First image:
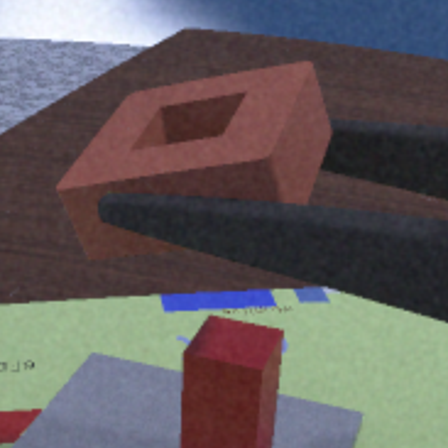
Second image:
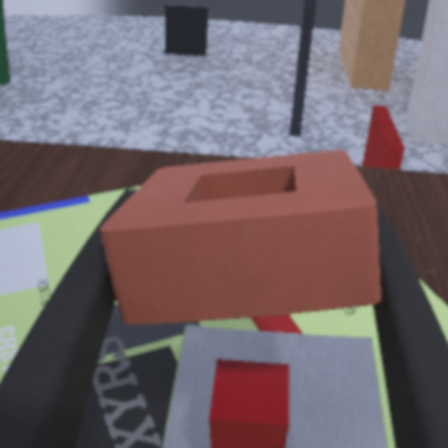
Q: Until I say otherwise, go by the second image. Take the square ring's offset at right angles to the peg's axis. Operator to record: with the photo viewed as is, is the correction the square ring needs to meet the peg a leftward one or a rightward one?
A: Rightward
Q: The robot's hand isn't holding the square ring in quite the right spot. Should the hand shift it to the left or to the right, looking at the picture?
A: It should shift it to the right.
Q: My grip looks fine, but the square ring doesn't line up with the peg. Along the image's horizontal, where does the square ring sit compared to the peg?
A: To the left of it.
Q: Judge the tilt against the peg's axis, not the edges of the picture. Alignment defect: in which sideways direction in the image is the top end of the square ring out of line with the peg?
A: Left
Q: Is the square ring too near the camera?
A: No
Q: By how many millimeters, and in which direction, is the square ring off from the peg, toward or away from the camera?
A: 7.4 mm away from the camera
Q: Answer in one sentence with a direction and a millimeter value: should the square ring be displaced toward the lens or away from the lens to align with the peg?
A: It should be displaced 7.4 mm toward the lens.
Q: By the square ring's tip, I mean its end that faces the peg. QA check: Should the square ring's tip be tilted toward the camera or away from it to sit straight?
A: The tip should be tilted 17° away from the camera.
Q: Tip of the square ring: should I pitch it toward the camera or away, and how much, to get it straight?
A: Away, 17°
